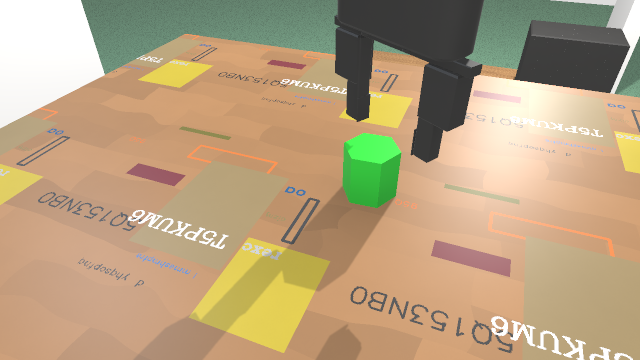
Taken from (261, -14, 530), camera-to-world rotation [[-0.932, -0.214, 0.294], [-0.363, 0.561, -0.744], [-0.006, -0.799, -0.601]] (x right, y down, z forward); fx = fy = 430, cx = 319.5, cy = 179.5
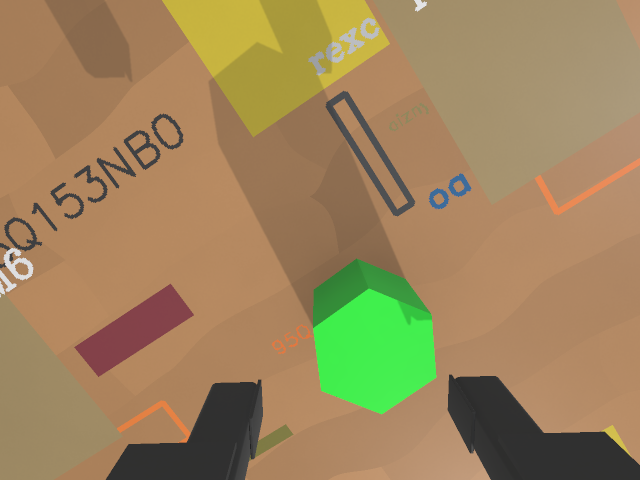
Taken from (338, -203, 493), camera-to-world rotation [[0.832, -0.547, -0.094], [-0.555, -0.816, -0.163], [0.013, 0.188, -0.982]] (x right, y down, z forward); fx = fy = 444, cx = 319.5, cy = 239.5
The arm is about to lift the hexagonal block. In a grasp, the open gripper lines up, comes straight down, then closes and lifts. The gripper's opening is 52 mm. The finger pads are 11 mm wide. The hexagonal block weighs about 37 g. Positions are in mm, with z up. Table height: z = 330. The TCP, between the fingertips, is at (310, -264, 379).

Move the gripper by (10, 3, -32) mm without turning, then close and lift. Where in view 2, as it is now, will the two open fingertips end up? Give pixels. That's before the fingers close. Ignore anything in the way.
(290, 326) and (440, 323)

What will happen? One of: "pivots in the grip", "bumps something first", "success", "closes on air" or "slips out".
success

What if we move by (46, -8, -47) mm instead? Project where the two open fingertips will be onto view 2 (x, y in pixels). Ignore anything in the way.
(389, 282) and (527, 279)
